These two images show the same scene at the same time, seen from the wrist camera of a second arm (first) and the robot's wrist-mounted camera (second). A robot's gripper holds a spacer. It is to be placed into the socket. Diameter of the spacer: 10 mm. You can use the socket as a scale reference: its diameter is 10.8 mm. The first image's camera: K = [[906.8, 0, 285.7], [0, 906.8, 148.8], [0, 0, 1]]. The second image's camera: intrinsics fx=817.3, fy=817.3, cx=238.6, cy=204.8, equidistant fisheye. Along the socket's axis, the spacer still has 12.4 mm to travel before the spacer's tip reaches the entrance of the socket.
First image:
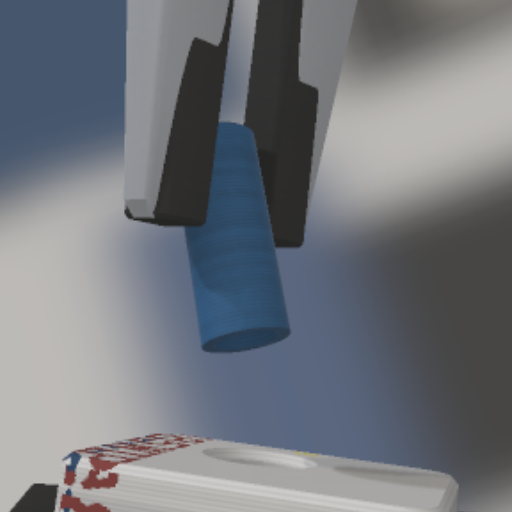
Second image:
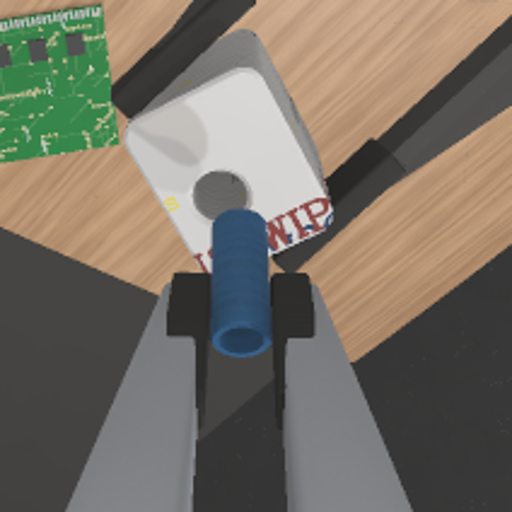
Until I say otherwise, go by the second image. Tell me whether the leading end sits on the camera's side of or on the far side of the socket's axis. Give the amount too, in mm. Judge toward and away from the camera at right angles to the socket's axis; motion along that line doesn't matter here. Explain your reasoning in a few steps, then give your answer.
The second image: leading end at (239, 227), socket at (219, 198)
The first image: leading end at (246, 340), socket at (259, 457)
Let g be the gap along the axis, d the offset away from the second image's camera, and s the offset to the right in the second image
s ≈ 3.9 mm
In the second image it looks 5.1 mm out along the axis: 0.4 g + 0.91 d - 0.03 s = 5.1
In the first image it looks 12.0 mm out along the axis: 0.99 g + 0.09 d - 0.09 s = 12.0
Solving: g = 12.5 mm, d = 0.3 mm
Final answer: far side, 0.3 mm
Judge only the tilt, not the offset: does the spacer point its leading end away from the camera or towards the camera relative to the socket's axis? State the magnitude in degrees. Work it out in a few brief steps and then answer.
If it were straight, the spacer would be seen about 26° from end-on
It's seen about 47° from end-on
Its tail end leans 47 - 26 = 21° away from the camera, so its leading end points towards the camera
Final answer: towards, 21°
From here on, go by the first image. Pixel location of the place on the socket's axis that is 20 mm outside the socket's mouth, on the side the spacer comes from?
(279, 275)
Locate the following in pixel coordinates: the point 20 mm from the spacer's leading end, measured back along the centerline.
(218, 175)
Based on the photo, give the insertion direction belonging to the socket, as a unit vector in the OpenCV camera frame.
[-0.11, 0.97, -0.20]
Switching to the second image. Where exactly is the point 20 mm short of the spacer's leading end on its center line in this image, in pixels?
(241, 317)
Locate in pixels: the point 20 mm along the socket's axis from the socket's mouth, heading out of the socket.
(216, 245)
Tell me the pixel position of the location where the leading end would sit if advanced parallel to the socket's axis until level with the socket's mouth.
(239, 199)
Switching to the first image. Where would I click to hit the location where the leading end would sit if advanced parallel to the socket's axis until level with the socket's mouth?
(232, 458)
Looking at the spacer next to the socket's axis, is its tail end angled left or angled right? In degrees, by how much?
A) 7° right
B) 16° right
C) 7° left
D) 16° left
D
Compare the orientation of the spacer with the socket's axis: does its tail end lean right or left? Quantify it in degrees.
left, 16°
